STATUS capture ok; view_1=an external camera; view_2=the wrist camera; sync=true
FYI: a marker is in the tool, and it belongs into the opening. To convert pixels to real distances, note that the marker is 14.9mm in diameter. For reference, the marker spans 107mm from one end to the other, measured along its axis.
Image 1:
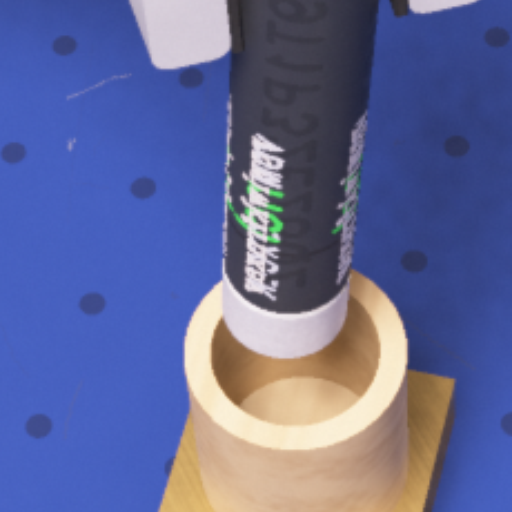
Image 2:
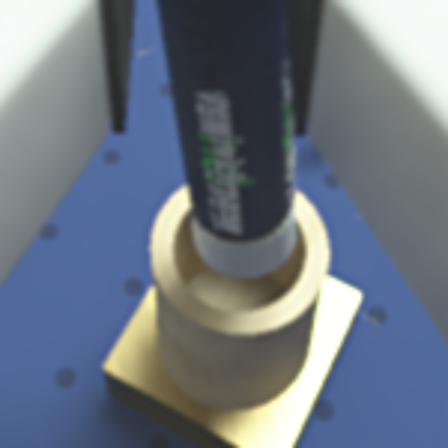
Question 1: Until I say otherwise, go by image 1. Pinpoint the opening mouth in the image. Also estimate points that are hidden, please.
(295, 350)
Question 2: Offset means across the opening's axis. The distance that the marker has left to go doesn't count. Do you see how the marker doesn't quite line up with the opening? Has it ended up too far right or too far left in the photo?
It's ended up too far left.
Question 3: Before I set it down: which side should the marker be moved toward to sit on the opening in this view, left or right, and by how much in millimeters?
Right, 0.9 millimeters
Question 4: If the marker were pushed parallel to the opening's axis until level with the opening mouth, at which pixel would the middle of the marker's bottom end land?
(286, 339)
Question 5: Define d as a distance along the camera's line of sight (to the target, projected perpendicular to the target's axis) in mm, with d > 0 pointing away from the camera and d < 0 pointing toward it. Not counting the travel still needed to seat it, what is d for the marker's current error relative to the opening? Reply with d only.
1.7
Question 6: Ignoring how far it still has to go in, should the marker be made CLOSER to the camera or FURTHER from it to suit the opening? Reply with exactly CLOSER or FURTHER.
CLOSER
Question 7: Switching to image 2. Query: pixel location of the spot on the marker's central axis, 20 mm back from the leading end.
(237, 157)
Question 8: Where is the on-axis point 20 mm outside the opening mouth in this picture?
(243, 175)
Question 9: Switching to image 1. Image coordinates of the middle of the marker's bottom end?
(283, 308)
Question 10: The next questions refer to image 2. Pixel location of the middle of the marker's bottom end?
(245, 233)
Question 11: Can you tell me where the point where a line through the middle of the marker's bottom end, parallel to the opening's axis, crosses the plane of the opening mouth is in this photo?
(243, 258)
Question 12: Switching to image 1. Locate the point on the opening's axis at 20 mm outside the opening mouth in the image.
(288, 263)
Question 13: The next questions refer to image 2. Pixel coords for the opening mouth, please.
(239, 247)
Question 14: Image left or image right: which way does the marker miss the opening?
Image right
